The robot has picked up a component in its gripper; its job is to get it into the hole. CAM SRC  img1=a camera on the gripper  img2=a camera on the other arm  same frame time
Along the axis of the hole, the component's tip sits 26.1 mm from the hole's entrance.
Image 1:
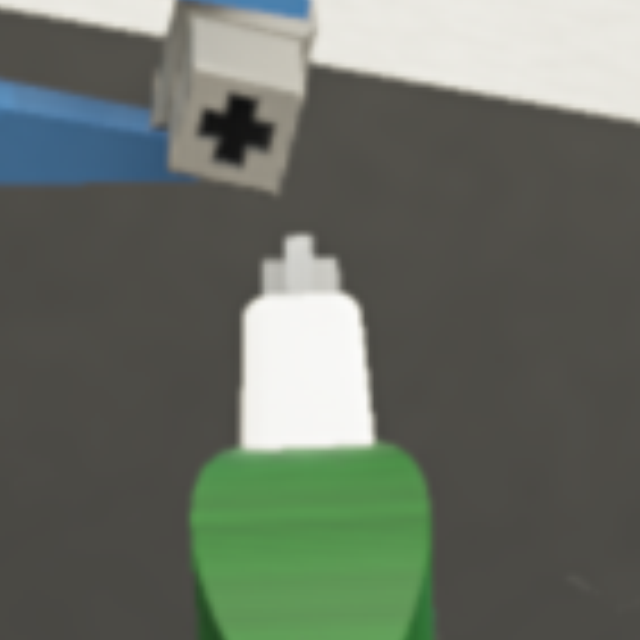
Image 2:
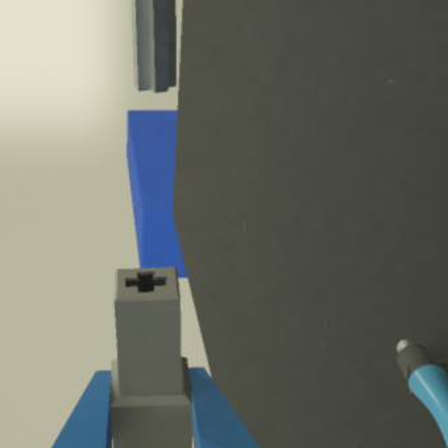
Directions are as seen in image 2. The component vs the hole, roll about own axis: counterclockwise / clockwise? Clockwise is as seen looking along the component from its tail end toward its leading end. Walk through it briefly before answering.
Across its leading end, its midline runs from [136, 89] to [174, 84]
Matched to the hole, that would run from [135, 88] to [175, 86]
So it's rolled about 16° counterclockwise
Answer: counterclockwise
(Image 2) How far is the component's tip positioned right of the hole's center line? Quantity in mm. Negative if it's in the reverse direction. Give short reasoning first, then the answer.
Leading end at [155, 87], hole at [146, 281]
Gap along the axis ≈ 26.1 mm
Pushed straight in, it lands at [160, 265]
Its miss has a component of 14.1 px right
Scale that way ≈ 6.89 px/mm
Offset = 14.1 / 6.89 = 2.0 mm
Answer: +2.0
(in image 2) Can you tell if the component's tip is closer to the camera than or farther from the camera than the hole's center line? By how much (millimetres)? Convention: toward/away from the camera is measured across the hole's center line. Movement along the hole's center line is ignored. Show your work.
Image 2: leading end at [155, 87], hole at [146, 281]
Image 1: leading end at [299, 270], hole at [235, 131]
Let g be the gap along the axis, d the offset away from image 2's camera, and s the offset to the right in image 2
s ≈ 2.0 mm
In image 2 it looks 25.2 mm out along the axis: 0.88 g + 0.48 d - 0.01 s = 25.2
In image 1 it looks 4.1 mm across the axis (right is positive): 0.96 d - 0.29 s = 4.1
Solving: g = 26.0 mm, d = 4.9 mm
Answer: 4.9 mm farther
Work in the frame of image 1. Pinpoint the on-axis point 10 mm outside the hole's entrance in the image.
[237, 165]
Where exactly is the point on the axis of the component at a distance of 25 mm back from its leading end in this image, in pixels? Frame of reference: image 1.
[305, 395]
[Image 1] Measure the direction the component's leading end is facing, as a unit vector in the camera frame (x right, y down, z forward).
[0.02, -0.37, 0.93]
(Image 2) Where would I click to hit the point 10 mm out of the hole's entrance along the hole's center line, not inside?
[144, 217]
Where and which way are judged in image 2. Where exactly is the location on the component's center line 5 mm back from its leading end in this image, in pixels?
[154, 47]
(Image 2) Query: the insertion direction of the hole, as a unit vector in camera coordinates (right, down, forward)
[0.06, 0.85, 0.52]
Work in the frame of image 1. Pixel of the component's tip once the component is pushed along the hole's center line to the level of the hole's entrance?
[288, 169]
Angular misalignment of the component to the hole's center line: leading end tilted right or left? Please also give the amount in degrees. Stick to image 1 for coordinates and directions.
1 deg right
